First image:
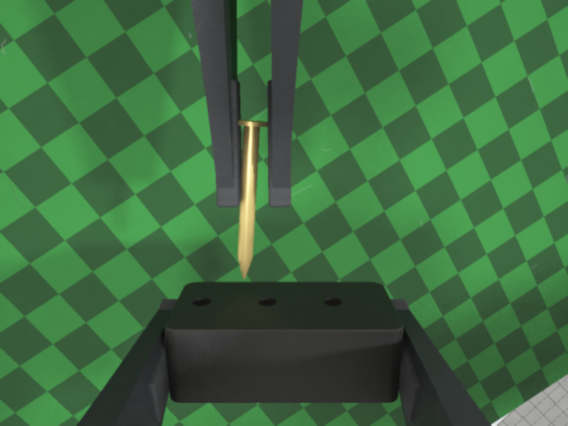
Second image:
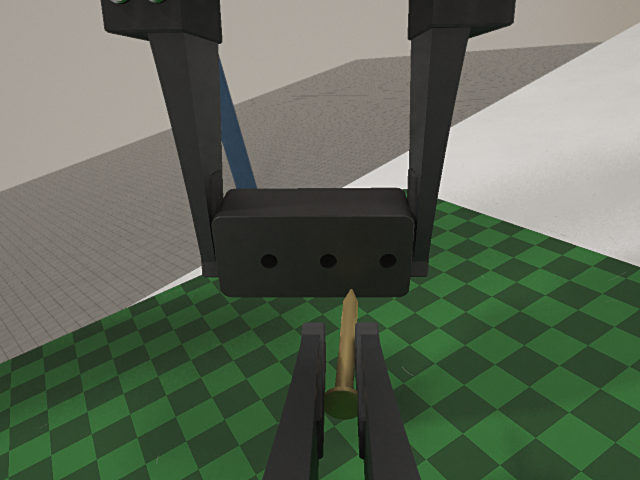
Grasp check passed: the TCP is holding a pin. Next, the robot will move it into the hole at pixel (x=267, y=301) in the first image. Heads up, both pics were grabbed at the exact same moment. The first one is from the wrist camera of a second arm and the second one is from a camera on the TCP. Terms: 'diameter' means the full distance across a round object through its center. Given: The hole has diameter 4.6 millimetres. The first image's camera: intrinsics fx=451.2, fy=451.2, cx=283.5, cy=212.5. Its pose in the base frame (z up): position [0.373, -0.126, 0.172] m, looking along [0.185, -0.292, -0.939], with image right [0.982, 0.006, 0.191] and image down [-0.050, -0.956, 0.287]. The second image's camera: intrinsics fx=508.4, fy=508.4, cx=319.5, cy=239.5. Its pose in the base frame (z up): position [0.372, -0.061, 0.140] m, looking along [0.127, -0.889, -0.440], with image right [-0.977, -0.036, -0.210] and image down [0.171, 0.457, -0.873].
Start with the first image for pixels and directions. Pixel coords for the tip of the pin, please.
(243, 278)
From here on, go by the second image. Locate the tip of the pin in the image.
(351, 289)
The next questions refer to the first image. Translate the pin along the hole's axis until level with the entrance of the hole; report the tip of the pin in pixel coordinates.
(244, 289)
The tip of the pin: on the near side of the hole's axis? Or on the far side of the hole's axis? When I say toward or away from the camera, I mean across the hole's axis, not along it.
far side
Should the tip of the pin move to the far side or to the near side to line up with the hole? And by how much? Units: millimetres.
7.5 mm to the near side
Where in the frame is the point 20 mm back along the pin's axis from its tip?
(247, 202)
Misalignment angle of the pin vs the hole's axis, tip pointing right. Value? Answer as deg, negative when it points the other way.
-4
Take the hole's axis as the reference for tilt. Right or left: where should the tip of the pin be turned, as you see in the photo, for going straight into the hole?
right
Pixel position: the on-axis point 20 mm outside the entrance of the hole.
(266, 222)
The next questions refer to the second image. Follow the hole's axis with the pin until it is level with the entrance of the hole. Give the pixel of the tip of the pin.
(351, 283)
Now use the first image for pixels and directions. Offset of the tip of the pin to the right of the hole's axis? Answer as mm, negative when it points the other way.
-5.7
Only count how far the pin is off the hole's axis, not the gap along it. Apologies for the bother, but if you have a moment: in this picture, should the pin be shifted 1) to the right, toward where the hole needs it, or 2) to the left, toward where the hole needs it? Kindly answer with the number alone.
1
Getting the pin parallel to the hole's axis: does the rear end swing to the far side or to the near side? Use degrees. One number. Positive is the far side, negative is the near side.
-1
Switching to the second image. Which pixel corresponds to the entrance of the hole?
(328, 261)
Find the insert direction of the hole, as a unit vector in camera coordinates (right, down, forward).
[0.03, -0.48, 0.87]
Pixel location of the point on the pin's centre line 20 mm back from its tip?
(347, 340)
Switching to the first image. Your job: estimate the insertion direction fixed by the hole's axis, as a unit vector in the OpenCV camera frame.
[0.00, 0.96, 0.26]
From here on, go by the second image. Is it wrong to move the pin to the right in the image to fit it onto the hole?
Yes
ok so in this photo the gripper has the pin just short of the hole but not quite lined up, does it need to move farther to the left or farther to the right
farther to the left
